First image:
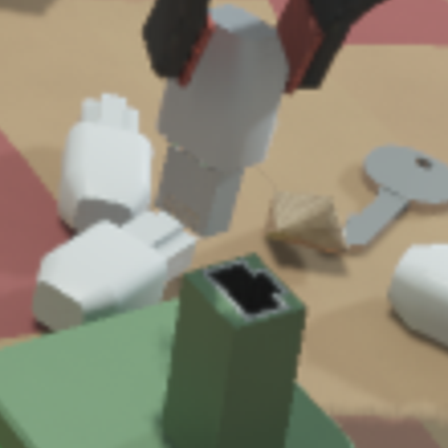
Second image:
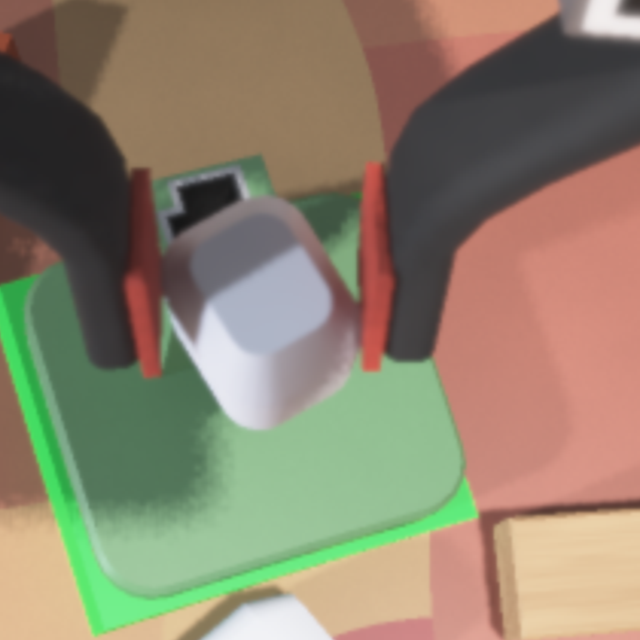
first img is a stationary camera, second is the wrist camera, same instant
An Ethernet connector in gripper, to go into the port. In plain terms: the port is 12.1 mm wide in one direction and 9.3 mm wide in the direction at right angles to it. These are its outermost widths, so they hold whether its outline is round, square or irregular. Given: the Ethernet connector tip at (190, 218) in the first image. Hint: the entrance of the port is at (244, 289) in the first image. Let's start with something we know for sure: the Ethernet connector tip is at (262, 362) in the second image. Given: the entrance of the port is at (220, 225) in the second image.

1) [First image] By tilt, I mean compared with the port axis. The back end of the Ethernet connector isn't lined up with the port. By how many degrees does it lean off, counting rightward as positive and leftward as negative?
+5°
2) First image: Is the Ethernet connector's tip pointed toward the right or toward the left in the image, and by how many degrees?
Toward the left, 5°
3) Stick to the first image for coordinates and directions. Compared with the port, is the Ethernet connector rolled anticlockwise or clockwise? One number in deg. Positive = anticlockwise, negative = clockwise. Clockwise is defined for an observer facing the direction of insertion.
13
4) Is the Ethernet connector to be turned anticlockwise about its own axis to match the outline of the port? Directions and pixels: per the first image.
No
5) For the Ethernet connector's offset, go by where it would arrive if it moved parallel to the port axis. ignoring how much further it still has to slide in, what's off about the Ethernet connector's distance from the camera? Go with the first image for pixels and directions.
it's too far
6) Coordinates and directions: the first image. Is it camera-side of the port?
No.
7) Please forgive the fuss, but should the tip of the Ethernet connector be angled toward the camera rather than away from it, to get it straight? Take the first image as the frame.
No
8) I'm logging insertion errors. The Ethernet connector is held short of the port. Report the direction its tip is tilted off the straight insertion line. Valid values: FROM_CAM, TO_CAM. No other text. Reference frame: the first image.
TO_CAM
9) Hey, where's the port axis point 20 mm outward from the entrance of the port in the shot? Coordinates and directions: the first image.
(259, 194)
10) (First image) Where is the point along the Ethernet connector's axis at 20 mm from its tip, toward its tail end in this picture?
(216, 119)
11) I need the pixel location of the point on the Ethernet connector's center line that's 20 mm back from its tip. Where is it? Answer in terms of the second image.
(261, 327)
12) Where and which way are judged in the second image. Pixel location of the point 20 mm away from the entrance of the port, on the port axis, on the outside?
(241, 155)
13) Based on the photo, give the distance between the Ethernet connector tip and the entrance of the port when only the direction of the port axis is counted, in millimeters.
1.7 mm
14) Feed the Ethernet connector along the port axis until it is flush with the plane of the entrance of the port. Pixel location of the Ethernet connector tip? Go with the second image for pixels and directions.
(260, 366)
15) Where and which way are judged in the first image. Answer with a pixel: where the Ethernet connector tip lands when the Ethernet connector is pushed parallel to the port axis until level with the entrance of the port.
(189, 226)
